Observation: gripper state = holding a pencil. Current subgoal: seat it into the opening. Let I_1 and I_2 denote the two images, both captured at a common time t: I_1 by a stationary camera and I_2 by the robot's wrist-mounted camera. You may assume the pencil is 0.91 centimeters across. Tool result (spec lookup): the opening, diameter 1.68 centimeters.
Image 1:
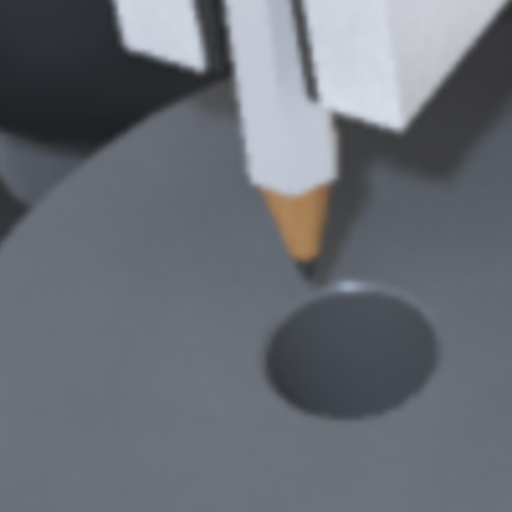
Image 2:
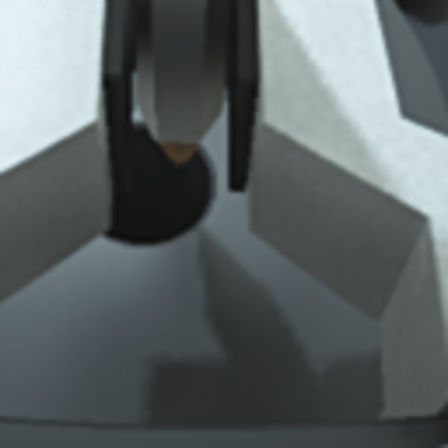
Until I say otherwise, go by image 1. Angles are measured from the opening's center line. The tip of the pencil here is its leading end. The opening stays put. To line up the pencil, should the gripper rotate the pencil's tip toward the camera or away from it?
Rotate the tip 2° away from the camera.
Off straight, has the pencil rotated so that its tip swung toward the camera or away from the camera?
Toward the camera
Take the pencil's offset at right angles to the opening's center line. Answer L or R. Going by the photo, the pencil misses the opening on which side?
L
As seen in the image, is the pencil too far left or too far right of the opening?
Too far left
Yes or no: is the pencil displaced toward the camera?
No
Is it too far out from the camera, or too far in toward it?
Too far out from the camera, 3 mm.
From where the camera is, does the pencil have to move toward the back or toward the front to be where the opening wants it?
front
